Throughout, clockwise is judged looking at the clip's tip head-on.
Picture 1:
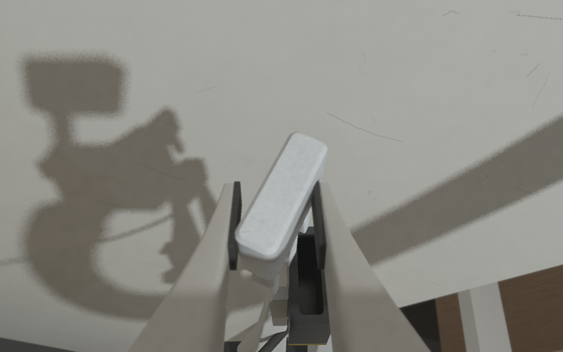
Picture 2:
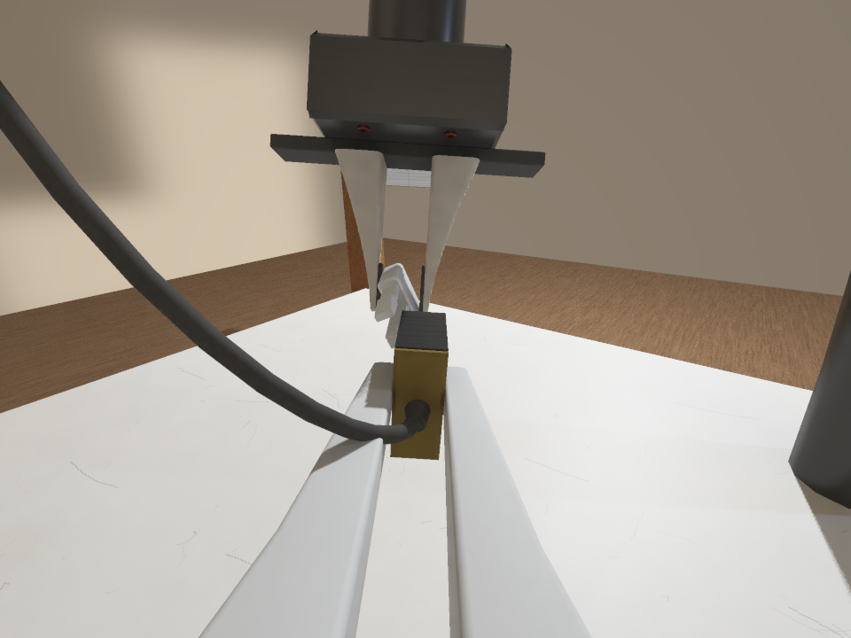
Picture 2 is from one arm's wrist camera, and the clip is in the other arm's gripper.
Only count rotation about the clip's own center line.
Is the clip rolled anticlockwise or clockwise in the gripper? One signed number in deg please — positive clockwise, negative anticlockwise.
-26
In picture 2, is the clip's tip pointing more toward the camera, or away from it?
toward
